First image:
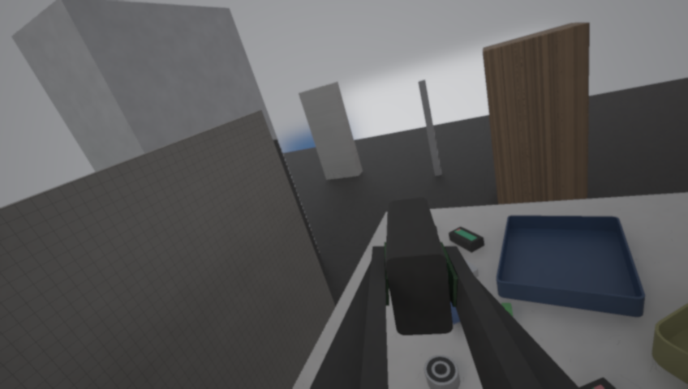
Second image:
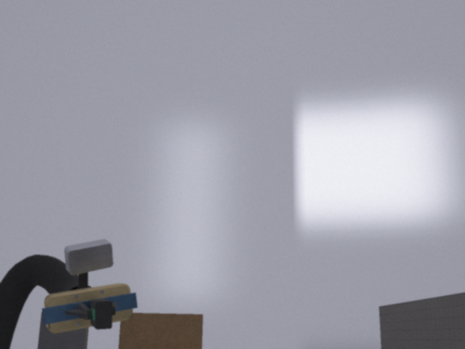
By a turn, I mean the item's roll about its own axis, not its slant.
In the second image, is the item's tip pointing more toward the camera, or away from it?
Toward
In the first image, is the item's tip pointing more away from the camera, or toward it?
Away
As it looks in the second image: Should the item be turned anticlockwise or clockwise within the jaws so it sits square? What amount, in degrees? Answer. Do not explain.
Anticlockwise, 7.3°
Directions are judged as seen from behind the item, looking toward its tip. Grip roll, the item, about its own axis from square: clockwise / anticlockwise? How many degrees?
Anticlockwise, 7.3°
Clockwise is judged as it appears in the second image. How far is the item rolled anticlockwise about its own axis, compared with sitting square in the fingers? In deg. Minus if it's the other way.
-7.3
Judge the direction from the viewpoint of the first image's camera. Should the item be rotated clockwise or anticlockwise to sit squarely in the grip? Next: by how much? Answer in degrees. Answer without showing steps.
Clockwise, 7.3°
